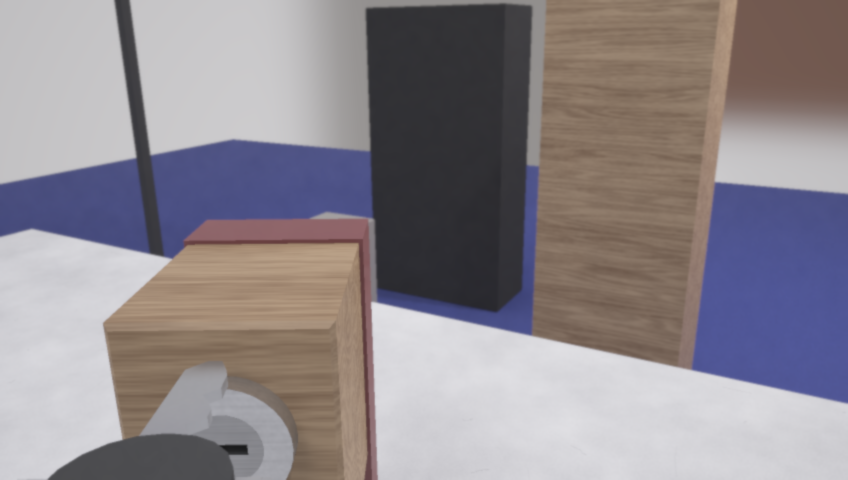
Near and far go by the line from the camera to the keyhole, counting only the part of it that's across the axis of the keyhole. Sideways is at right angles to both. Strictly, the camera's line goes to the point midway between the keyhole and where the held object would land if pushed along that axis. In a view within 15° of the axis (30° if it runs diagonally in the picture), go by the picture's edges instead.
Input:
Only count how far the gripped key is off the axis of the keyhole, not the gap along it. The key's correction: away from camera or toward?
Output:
Away from the camera.
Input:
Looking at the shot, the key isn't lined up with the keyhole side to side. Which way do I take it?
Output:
Right
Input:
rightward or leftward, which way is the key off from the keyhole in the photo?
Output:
leftward
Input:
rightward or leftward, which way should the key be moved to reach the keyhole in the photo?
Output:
rightward
